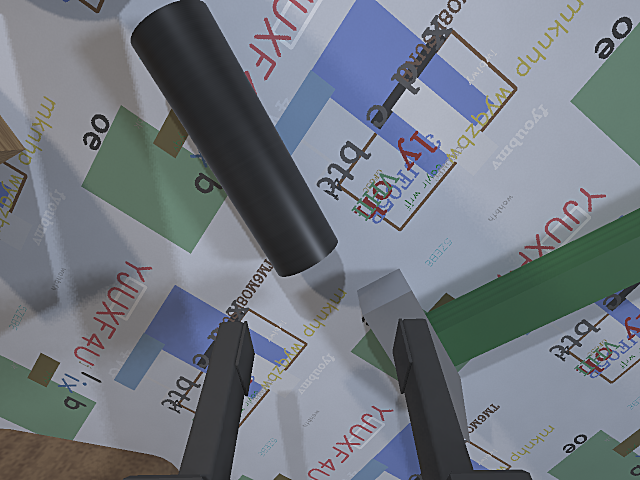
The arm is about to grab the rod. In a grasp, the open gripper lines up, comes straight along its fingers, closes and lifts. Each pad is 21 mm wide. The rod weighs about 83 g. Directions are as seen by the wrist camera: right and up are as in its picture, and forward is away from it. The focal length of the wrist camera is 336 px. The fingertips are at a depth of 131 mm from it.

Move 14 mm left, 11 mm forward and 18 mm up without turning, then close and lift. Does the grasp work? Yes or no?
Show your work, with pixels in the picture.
Open fingertips: (224, 287) and (357, 285)
Their height above the table: 38 mm
Way in: clear.
Between the pads: nothing. They close 6 mm short of it.
Answer: No

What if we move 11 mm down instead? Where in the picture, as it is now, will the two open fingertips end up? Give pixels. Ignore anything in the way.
(251, 366) and (395, 363)

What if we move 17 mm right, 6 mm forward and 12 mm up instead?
(296, 304) and (434, 302)

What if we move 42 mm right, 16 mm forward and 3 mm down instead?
(355, 334) and (483, 332)

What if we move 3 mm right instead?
(258, 337) and (402, 335)

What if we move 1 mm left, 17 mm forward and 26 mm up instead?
(257, 267) and (384, 265)

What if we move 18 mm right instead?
(296, 337) and (440, 335)

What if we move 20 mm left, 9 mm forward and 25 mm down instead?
(207, 390) and (342, 388)

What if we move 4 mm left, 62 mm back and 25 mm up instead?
(167, 305) and (443, 301)
